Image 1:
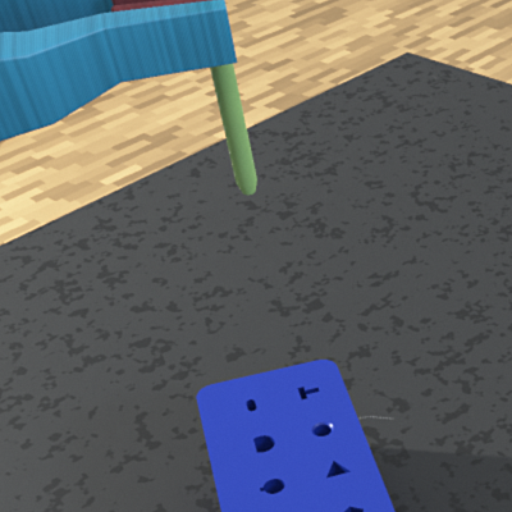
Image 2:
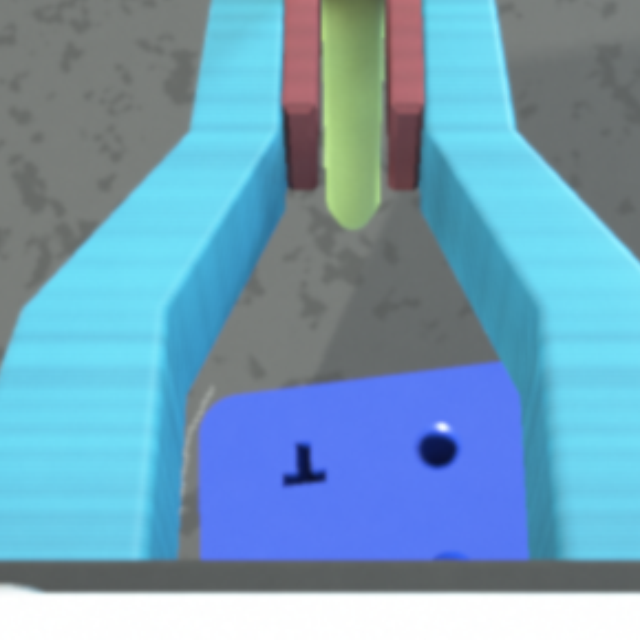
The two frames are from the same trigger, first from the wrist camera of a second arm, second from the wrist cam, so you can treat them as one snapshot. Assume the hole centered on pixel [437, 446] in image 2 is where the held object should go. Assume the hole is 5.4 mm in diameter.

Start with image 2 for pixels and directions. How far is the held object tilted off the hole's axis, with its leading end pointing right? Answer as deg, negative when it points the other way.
-8

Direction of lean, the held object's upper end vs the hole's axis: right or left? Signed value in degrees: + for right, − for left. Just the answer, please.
8

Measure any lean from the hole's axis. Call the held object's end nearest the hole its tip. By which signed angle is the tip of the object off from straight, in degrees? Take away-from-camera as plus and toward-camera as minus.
+2°

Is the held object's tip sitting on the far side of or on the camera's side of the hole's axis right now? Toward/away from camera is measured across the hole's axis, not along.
Camera's side

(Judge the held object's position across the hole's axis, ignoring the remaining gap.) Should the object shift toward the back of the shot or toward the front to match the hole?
Toward the back
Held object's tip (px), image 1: (248, 190)
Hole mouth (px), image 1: (322, 429)
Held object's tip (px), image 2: (353, 214)
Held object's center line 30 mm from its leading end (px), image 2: (353, 40)
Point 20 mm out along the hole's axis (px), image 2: (421, 389)
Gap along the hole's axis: 79.1 mm
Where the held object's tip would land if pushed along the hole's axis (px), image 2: (438, 495)
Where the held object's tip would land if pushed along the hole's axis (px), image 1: (300, 433)

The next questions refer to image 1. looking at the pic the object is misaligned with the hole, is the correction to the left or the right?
to the right
